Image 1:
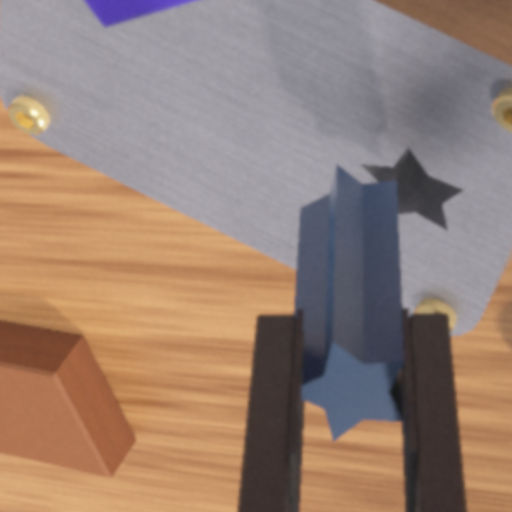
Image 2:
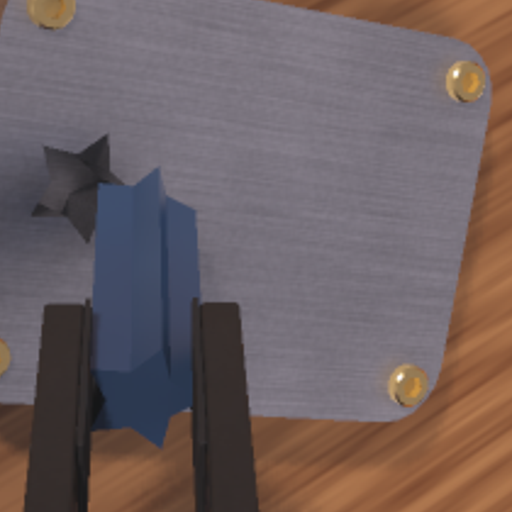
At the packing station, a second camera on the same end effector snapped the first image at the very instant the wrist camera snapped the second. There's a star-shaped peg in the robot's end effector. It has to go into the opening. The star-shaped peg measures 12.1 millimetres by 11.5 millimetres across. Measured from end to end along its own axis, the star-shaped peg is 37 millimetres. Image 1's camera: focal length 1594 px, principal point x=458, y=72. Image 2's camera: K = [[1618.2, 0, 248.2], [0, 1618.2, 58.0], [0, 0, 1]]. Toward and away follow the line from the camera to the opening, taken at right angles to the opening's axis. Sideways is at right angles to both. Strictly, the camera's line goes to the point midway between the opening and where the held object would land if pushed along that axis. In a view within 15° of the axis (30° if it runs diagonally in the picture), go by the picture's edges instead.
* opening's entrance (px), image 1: x=413, y=190
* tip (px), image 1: x=353, y=208
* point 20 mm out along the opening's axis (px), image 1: x=343, y=307
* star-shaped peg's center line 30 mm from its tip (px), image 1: x=352, y=353
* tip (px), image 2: x=142, y=210
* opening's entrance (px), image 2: x=81, y=186
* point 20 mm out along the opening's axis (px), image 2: x=151, y=217
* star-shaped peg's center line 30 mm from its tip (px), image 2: x=141, y=359
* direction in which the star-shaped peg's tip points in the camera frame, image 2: [-0.06, -0.42, 0.91]
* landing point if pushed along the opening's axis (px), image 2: x=117, y=199
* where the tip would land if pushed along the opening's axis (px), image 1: x=378, y=167
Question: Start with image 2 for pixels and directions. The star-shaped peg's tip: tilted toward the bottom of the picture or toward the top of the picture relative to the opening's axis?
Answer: up
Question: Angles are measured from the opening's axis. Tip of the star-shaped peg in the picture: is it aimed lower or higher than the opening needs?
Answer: higher
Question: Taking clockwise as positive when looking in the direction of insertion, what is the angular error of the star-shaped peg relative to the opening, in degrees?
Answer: -15°
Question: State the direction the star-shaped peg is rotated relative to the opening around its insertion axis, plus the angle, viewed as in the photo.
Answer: counterclockwise, 15°
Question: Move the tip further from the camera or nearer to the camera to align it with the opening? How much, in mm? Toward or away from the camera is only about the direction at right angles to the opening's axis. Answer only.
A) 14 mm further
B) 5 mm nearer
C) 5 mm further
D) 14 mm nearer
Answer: B
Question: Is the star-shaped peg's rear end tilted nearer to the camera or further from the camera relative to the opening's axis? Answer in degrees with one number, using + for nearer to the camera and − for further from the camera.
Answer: 14
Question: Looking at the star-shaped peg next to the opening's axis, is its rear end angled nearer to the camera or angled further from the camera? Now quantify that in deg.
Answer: nearer, 14°
